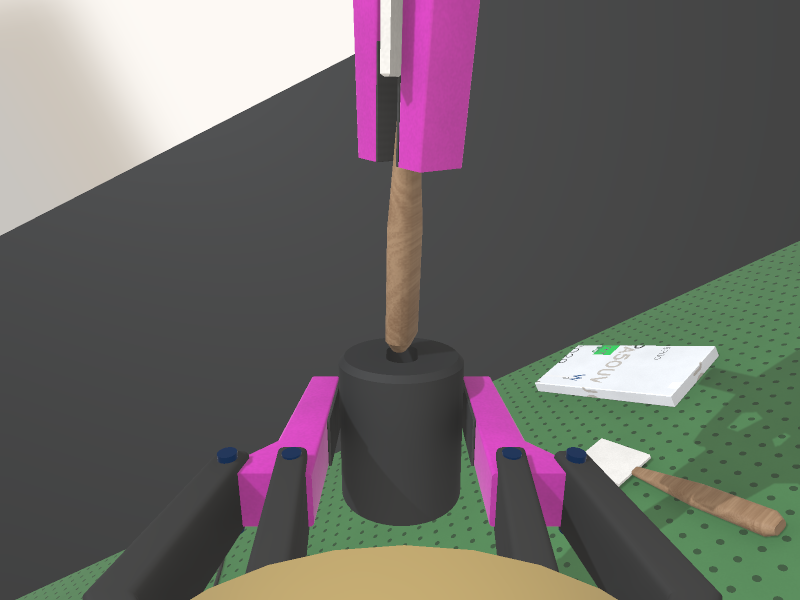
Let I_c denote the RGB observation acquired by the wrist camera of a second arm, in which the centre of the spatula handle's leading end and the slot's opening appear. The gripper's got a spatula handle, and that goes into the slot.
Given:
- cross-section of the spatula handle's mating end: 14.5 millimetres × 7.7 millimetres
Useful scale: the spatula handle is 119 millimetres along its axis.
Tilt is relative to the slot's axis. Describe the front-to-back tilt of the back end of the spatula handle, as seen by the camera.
Leaning toward the camera
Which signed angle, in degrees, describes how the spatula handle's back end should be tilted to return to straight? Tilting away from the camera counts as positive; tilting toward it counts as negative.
+12°
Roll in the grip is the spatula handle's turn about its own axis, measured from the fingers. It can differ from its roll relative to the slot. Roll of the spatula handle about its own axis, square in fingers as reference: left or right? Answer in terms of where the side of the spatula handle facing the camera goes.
Right
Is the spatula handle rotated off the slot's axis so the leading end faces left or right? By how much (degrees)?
Left, 2 degrees
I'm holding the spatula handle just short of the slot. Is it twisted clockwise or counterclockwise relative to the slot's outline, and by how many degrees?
Clockwise, 23 degrees.
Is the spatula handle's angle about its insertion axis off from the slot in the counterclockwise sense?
No.
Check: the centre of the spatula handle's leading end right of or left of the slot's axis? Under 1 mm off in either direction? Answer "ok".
ok
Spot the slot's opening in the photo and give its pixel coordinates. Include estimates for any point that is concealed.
(402, 353)
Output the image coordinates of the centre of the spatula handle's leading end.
(401, 346)
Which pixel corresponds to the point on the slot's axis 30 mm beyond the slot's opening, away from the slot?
(402, 260)
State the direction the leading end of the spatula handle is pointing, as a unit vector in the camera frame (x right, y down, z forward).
[-0.03, 0.91, 0.41]
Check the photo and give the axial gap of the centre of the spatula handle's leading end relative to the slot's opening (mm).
1.6 mm
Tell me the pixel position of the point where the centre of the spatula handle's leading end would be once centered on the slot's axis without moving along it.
(402, 348)
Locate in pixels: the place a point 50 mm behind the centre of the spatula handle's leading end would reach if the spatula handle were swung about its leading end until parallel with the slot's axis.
(401, 187)
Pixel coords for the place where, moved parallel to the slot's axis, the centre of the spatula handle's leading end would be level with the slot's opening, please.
(401, 350)
